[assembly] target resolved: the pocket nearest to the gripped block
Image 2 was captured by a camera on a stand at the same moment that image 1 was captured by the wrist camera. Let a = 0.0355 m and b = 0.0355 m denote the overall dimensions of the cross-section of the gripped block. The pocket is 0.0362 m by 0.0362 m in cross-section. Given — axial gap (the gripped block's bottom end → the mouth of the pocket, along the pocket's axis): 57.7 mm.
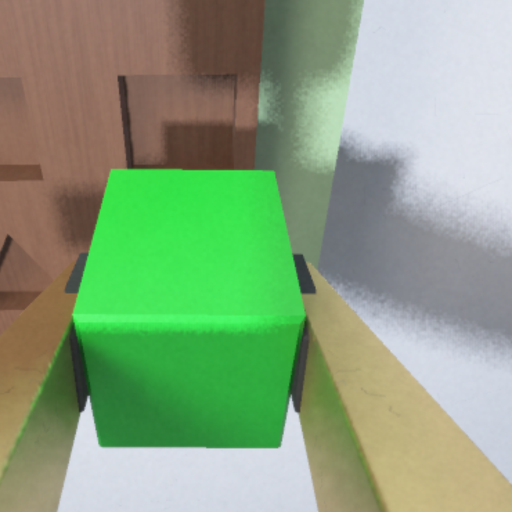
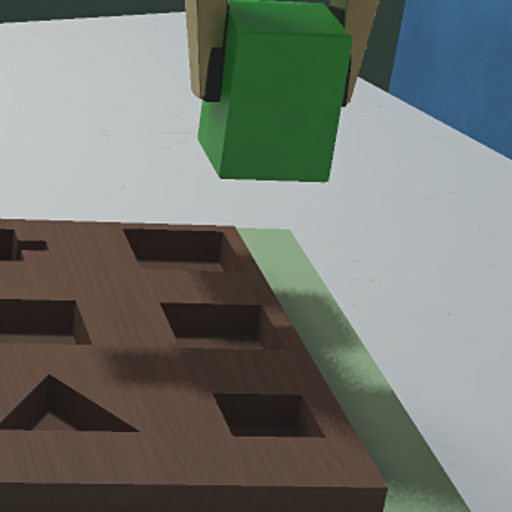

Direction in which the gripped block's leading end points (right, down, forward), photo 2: [-0.07, 0.85, 0.51]
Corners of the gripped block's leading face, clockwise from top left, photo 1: (115, 170), (269, 172), (257, 288), (127, 287)
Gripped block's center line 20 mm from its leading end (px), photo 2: (270, 101)
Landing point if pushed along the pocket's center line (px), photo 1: (193, 130)
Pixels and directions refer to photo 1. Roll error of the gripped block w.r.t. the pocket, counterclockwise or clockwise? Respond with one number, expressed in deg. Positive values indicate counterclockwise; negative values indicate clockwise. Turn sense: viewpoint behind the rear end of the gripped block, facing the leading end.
-1
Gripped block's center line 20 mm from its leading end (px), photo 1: (191, 289)
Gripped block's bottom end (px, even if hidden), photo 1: (192, 234)
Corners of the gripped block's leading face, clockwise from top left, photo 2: (199, 142), (300, 145), (325, 182), (220, 178)
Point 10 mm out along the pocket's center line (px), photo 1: (178, 145)
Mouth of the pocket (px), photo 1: (179, 131)
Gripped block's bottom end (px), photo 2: (261, 161)
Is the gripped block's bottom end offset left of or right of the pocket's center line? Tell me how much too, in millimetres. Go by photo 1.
4.7 mm right
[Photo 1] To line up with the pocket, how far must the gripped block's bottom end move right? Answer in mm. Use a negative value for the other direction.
-4.7
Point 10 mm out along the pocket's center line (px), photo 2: (226, 298)
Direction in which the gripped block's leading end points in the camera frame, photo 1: [0.00, -0.64, 0.77]
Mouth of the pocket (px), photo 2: (222, 325)
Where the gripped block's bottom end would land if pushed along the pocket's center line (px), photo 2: (235, 325)
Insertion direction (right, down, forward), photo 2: [-0.08, 0.85, 0.52]
